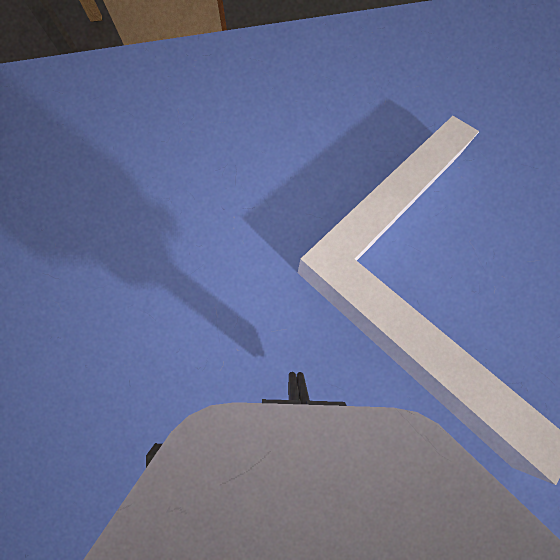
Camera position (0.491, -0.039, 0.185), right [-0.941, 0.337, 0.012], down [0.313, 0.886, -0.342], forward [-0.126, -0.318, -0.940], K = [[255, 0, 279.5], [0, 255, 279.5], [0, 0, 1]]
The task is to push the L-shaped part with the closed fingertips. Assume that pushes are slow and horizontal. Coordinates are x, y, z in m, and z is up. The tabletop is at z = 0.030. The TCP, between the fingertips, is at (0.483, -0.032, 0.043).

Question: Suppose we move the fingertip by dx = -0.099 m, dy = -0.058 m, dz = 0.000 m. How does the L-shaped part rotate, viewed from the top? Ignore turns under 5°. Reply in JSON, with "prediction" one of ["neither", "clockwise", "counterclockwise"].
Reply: {"prediction": "clockwise"}
